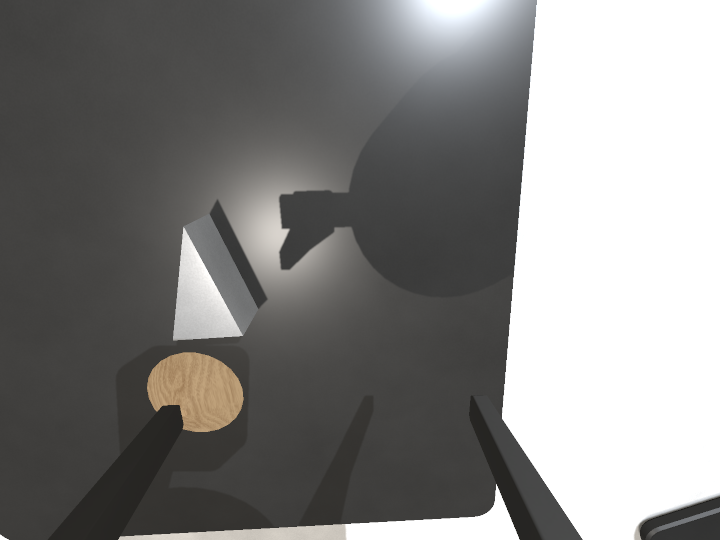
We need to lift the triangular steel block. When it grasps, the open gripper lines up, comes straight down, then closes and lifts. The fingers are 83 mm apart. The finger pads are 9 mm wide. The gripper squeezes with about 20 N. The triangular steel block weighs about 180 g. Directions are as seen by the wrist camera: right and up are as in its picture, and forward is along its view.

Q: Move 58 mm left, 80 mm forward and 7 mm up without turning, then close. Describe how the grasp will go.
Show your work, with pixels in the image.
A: Open fingertips: (141, 340) and (307, 334)
Their height above the table: 9 mm
Way in: clear.
Between the pads: nothing. They close 5 mm to the side of it.
Answer: The fingers miss it, and close on air.

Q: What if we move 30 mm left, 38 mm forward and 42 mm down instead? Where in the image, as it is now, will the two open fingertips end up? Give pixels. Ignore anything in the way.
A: (150, 485) and (363, 477)

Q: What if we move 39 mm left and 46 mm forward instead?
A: (139, 371) and (341, 365)
